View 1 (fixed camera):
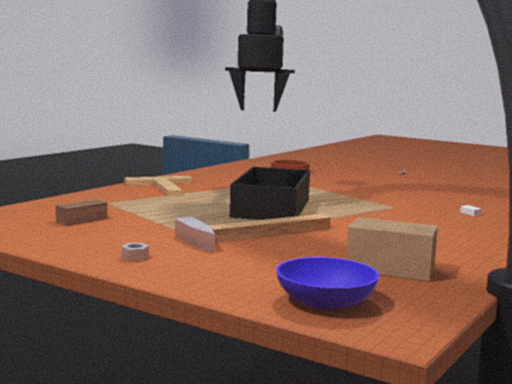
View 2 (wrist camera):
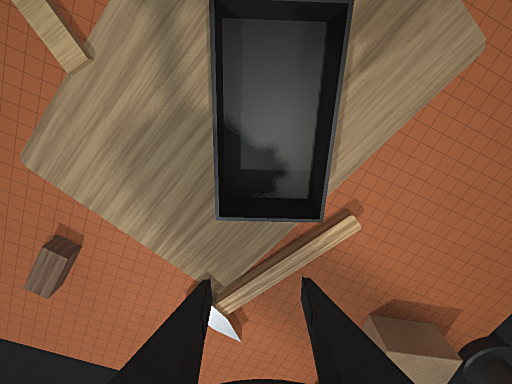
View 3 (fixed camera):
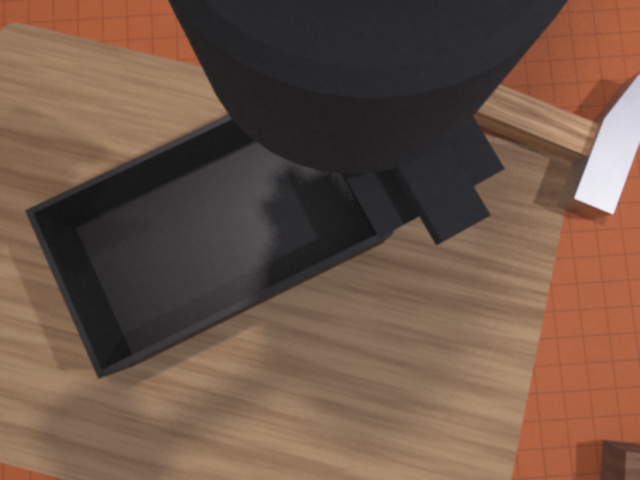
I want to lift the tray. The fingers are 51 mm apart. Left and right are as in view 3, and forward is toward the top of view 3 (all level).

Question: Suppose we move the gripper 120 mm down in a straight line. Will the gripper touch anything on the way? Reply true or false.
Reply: false
